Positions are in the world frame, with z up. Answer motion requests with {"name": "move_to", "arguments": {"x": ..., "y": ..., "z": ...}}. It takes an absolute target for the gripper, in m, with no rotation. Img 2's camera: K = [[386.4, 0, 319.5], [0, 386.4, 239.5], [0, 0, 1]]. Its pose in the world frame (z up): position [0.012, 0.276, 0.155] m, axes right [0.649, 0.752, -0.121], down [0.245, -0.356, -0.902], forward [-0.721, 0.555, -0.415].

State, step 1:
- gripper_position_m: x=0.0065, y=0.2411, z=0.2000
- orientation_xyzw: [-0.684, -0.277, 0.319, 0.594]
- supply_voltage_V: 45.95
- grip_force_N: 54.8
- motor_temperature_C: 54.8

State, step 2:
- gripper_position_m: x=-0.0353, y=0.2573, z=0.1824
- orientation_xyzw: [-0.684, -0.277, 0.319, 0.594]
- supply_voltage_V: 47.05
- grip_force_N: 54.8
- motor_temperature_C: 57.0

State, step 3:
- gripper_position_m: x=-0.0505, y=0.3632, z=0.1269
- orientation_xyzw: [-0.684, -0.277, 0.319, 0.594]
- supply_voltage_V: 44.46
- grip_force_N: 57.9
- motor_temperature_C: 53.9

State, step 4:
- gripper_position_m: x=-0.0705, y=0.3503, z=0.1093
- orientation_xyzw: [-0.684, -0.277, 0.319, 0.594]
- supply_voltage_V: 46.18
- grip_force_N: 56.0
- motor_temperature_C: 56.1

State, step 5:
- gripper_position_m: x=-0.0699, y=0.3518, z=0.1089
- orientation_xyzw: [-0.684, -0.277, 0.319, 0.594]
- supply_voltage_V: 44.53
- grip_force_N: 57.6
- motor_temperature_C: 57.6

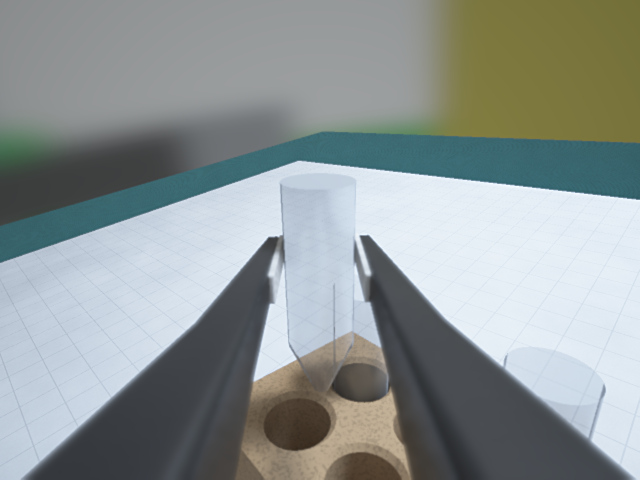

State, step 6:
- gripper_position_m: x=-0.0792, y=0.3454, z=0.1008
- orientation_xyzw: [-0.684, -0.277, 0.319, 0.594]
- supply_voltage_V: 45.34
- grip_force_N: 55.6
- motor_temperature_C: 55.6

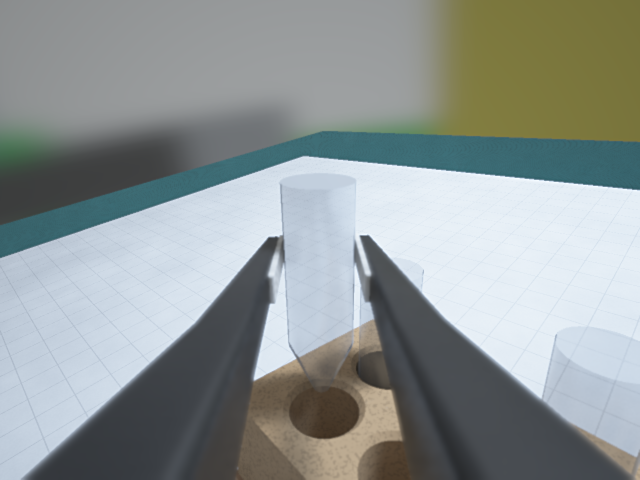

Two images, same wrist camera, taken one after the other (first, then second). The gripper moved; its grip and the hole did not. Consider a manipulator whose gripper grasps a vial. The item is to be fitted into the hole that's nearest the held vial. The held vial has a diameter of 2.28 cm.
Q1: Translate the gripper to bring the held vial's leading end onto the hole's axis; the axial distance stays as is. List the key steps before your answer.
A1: Now at x=-0.0792, y=0.3454, z=0.1008
Move by x=0.0067, y=-0.0045, z=0.0006
x: -0.0792 + 0.0067 = -0.0725
y: 0.3454 - 0.0045 = 0.3409
z: 0.1008 + 0.0006 = 0.1014
Final answer: {"name": "move_to", "arguments": {"x": -0.0725, "y": 0.3409, "z": 0.1014}}
